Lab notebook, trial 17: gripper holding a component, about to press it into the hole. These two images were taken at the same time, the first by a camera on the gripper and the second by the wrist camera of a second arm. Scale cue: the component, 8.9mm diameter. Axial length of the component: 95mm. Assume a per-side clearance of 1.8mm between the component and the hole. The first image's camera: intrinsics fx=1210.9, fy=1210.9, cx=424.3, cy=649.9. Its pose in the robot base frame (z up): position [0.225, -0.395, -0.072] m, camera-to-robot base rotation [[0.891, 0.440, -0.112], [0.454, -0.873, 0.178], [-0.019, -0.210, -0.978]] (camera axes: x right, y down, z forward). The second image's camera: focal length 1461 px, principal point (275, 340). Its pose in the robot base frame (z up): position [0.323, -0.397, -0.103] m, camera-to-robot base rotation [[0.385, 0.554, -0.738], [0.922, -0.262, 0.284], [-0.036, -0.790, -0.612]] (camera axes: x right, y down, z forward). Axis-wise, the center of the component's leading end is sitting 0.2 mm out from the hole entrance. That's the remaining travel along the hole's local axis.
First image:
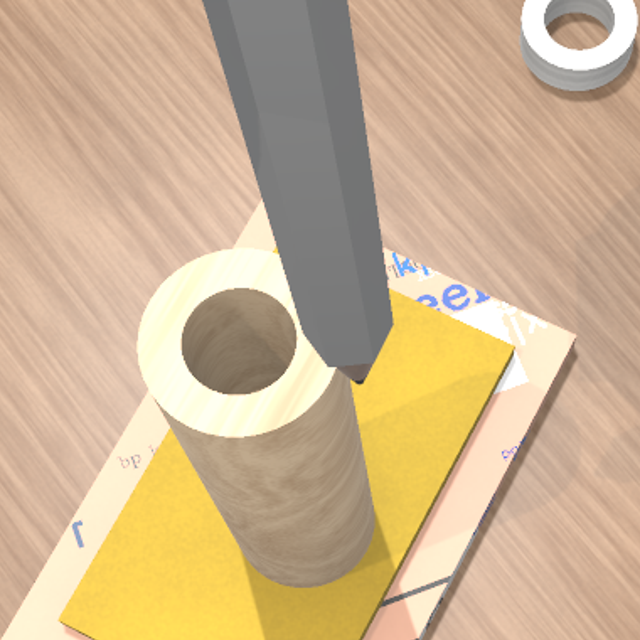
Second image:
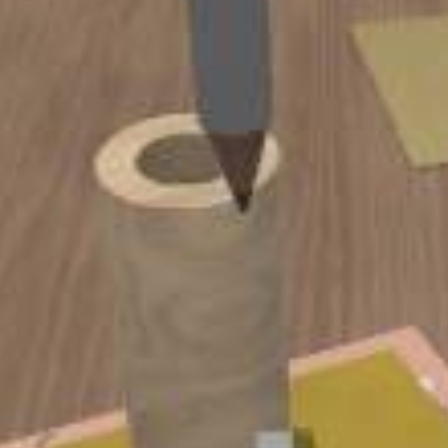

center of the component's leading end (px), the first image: (359, 380)
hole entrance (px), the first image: (238, 341)
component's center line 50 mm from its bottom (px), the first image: (288, 60)
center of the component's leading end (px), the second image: (243, 210)
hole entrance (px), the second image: (187, 158)
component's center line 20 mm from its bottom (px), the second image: (231, 48)
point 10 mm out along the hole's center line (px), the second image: (181, 83)
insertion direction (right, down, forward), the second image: [0.04, 0.79, 0.61]
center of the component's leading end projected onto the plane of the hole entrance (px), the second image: (243, 212)
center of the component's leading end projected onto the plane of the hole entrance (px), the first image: (359, 381)

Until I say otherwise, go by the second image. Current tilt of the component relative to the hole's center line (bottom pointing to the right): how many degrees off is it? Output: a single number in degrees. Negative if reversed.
+0.9

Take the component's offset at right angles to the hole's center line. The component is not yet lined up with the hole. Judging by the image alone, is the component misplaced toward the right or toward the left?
Toward the right

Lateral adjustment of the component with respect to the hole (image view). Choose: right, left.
Left

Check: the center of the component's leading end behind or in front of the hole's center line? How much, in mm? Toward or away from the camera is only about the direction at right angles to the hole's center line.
in front, 12.7 mm

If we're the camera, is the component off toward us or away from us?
toward us

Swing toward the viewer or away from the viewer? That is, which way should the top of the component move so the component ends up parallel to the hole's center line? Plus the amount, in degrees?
toward, 1.0°

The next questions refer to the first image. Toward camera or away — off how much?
8.2 mm toward the camera.

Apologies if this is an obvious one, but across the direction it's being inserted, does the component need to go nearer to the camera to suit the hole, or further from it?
further
